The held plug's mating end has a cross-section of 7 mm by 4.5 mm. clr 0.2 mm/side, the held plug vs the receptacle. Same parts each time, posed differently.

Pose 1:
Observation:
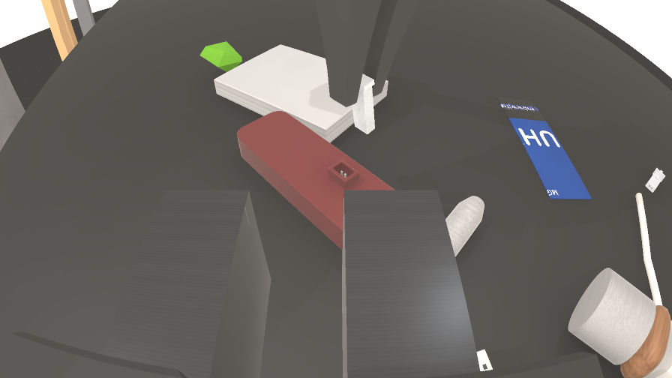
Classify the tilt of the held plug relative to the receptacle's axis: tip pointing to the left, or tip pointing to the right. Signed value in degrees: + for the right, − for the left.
8
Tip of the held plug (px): [364, 127]

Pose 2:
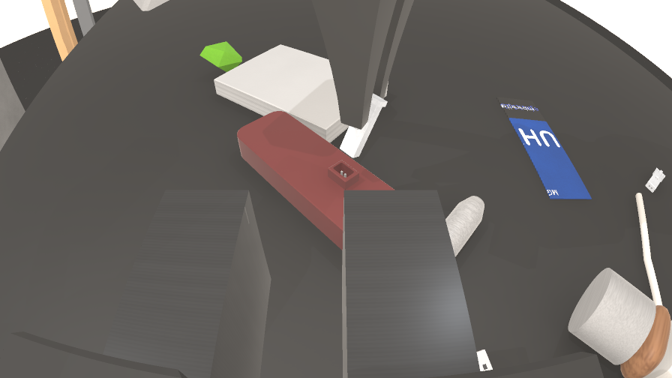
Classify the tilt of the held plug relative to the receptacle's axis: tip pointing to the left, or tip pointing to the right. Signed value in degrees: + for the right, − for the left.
-19
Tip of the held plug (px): [349, 152]

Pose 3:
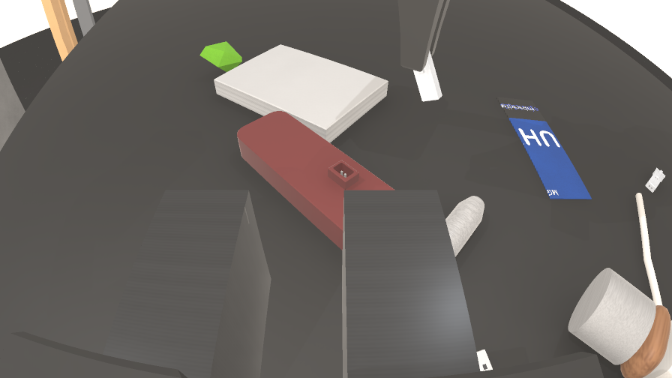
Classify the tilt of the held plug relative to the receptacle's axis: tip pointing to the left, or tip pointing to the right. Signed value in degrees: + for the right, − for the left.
24
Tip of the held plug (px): [432, 98]

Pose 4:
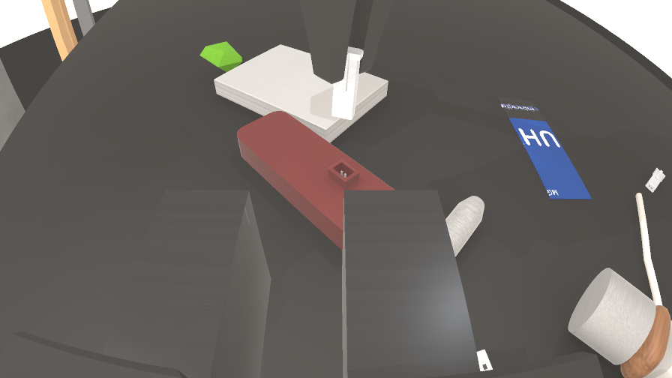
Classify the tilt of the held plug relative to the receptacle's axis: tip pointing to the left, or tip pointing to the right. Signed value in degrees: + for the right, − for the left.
-2
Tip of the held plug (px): [343, 115]

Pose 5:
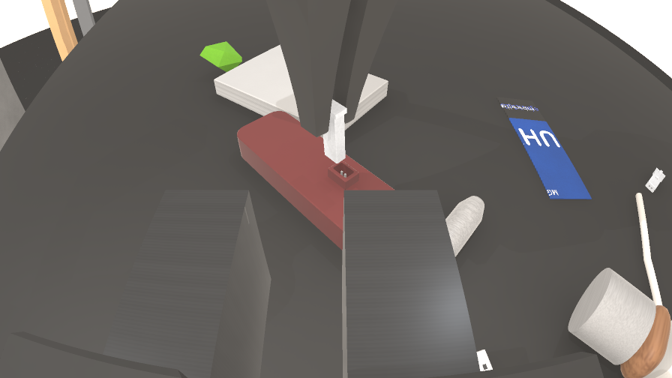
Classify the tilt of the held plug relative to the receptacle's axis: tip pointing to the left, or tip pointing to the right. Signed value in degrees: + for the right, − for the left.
3
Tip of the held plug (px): [335, 156]

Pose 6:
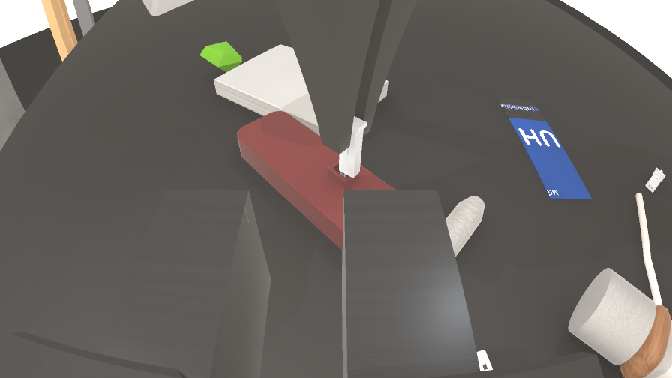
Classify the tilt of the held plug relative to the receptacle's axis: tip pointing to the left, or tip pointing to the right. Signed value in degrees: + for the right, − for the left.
0
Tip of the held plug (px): [349, 171]

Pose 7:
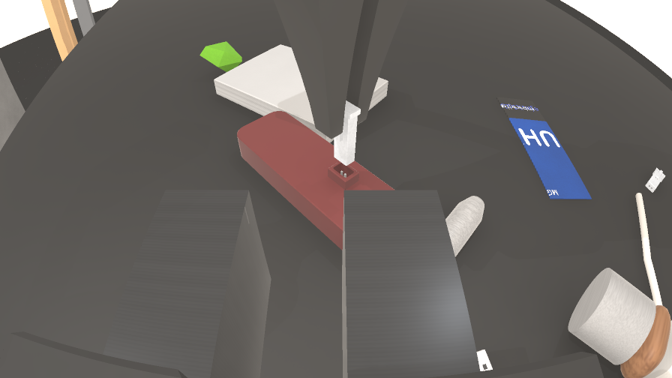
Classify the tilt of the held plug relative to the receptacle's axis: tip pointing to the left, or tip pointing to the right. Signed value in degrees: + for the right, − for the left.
0
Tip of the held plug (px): [344, 159]

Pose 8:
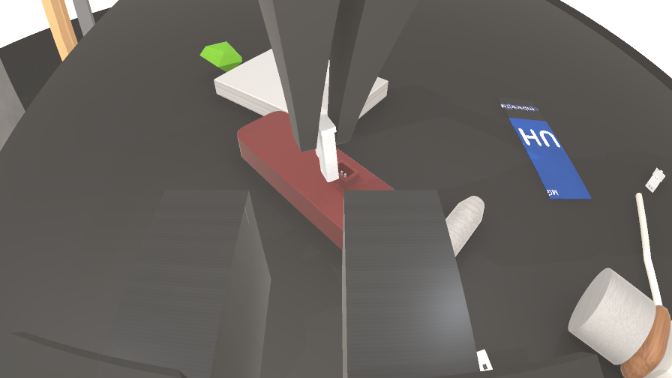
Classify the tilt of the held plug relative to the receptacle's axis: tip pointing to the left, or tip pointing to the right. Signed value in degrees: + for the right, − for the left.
5
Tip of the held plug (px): [329, 175]
